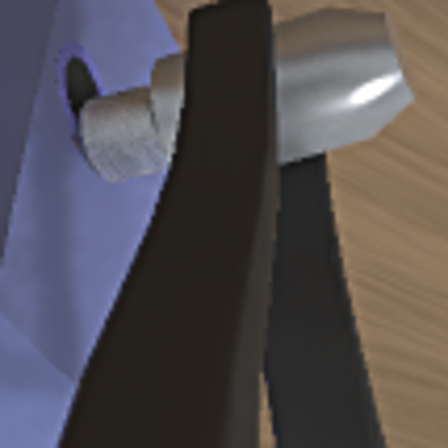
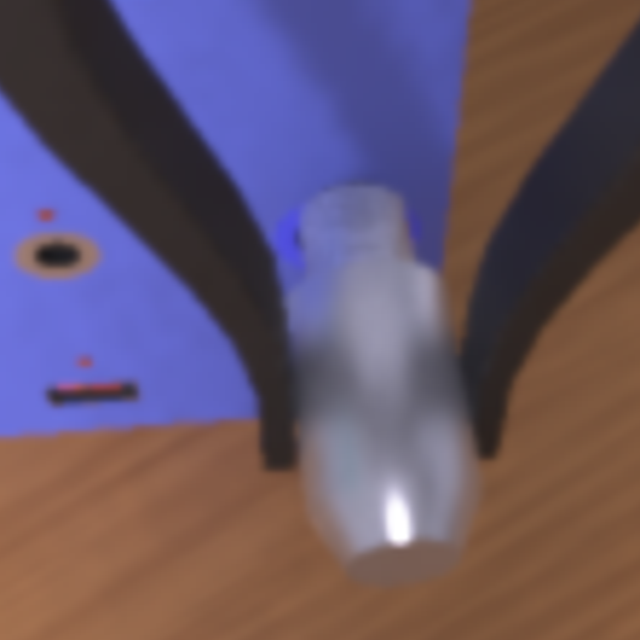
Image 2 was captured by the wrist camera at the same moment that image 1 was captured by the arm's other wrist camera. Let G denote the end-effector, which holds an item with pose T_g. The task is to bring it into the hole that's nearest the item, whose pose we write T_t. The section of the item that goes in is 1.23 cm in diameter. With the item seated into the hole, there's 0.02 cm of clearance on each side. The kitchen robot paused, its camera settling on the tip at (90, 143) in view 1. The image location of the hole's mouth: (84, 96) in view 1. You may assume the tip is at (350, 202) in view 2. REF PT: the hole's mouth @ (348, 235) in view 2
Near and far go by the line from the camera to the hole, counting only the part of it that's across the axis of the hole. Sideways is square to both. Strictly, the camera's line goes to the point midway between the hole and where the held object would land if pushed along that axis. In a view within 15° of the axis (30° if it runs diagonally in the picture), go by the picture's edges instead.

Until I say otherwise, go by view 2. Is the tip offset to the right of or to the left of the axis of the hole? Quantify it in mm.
0.6 mm right
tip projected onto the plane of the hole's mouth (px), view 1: (76, 146)

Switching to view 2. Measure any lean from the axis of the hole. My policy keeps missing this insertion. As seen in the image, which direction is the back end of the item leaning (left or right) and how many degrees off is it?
Right, 3.1 degrees

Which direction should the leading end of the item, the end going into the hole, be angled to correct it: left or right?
right
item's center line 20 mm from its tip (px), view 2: (372, 352)
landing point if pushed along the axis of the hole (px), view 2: (348, 186)
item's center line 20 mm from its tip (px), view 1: (221, 109)
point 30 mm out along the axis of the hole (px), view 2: (366, 457)
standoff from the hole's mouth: 2.3 mm

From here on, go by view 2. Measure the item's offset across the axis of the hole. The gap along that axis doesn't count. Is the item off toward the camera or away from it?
toward
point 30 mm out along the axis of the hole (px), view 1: (275, 51)

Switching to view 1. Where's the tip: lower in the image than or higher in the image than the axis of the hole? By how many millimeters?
6.9 mm lower

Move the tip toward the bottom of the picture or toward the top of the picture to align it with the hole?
up
